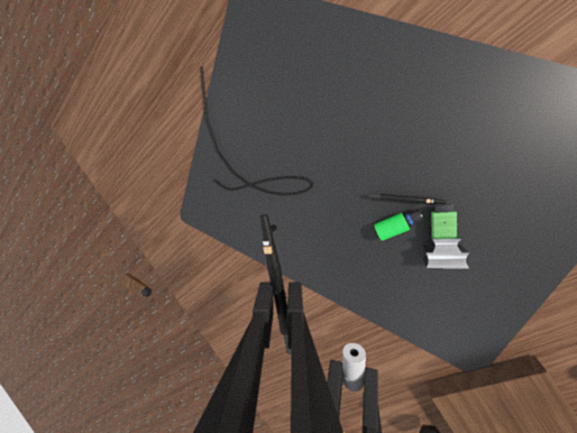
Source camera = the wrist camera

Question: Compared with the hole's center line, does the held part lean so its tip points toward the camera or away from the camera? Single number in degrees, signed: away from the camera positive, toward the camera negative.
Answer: -10
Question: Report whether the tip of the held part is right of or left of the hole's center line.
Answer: left
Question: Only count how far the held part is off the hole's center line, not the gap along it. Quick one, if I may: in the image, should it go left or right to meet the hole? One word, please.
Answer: right
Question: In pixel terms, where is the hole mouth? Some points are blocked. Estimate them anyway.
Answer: (354, 352)
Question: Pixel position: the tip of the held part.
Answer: (290, 351)
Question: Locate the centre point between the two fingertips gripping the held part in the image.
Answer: (280, 298)
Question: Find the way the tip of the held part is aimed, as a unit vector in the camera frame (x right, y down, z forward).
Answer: [0.16, 0.96, 0.22]
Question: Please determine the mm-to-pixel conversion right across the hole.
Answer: 2.0
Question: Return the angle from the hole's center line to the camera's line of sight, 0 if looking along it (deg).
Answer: 38°
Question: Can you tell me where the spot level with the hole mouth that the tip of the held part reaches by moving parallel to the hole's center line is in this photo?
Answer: (290, 352)
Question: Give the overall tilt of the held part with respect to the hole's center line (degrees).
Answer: 12°
